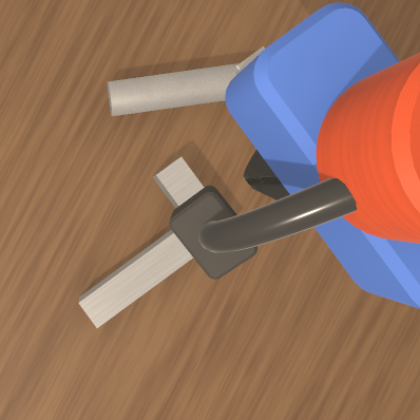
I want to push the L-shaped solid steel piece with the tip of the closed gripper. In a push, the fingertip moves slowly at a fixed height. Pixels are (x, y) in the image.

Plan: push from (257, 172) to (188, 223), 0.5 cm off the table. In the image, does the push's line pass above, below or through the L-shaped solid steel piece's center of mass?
Through it

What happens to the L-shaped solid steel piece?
It slides along with almost no turn.
